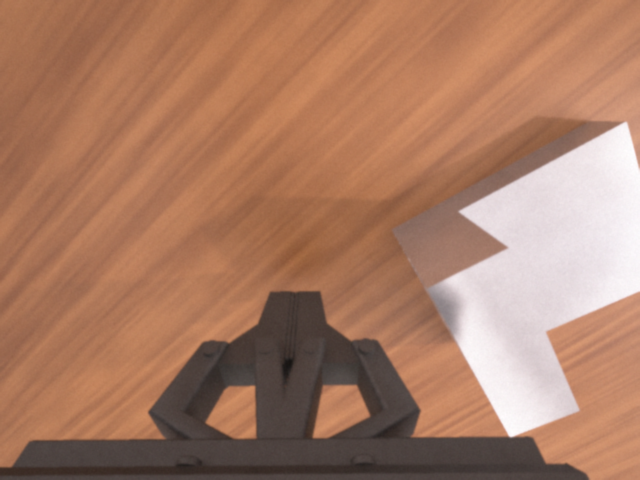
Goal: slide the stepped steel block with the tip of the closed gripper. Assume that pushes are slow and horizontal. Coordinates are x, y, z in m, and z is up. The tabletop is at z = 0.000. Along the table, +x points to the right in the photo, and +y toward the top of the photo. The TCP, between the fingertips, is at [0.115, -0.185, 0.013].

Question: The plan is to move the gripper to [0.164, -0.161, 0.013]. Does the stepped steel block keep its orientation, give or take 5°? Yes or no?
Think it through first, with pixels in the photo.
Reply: The push goes from [296, 302] to [447, 237].
In the photo, it goes mostly right.
The center of mass is at [509, 277].
The push's line passes above the center of mass.
Pushing right, above the center of mass, turns it clockwise.
Answer: No

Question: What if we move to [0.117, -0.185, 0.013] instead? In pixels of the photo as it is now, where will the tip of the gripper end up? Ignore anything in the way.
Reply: [300, 302]

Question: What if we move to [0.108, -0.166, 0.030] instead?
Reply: [264, 276]

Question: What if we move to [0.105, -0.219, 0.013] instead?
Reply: [271, 378]

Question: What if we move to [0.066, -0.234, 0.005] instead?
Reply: [184, 389]

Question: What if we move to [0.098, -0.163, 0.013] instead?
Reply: [239, 242]
